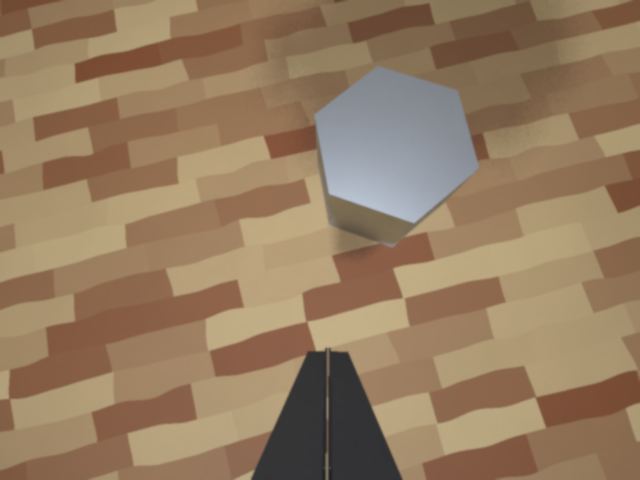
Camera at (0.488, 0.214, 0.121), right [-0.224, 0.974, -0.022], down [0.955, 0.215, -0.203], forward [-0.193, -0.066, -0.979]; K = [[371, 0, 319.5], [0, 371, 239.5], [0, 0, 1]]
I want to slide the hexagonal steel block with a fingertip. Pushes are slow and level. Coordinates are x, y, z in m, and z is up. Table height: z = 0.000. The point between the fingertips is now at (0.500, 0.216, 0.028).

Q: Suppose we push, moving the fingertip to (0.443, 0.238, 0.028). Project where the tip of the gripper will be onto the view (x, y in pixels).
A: (455, 168)

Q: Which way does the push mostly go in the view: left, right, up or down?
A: up

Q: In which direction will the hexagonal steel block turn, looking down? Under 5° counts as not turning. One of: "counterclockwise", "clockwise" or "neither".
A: counterclockwise

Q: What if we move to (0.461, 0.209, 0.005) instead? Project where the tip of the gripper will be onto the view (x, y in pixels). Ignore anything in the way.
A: (330, 230)

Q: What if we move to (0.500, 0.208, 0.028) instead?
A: (294, 358)

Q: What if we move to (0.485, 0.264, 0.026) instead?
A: (532, 352)

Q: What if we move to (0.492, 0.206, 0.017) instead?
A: (296, 323)

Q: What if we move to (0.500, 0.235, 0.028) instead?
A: (406, 385)

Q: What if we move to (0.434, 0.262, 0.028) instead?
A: (547, 156)
